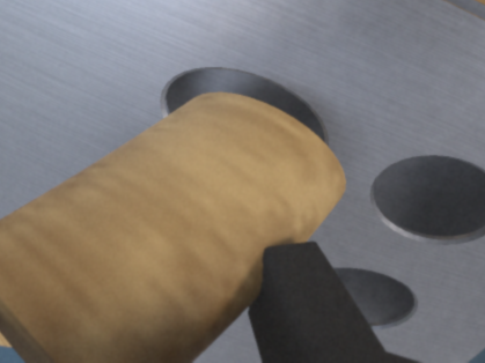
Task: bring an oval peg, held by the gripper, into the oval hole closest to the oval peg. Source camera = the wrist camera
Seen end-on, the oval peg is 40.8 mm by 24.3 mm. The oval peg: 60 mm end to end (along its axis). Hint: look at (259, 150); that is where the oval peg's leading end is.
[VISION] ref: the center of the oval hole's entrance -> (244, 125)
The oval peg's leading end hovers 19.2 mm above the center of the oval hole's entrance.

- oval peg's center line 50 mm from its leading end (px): (70, 301)
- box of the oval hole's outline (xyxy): [163, 71, 324, 175]
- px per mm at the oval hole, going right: 4.0
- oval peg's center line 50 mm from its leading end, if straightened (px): (220, 352)
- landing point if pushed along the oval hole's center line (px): (265, 107)
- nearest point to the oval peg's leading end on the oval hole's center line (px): (235, 170)
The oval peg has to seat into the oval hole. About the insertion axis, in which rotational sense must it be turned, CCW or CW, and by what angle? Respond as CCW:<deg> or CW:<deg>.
CW:18
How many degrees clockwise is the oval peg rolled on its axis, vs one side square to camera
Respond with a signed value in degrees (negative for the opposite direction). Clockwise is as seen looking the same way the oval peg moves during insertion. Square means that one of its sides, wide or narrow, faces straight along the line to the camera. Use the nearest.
-31
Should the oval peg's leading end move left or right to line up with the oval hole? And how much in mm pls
left, 4.2 mm
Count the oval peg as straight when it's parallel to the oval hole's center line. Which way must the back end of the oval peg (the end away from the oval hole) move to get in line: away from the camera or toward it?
Toward it
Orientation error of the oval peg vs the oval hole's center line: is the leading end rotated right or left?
right
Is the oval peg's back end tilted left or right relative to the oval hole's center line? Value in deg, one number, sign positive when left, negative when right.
28
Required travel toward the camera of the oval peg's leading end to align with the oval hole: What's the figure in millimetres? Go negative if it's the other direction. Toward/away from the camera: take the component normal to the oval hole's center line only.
-6.0
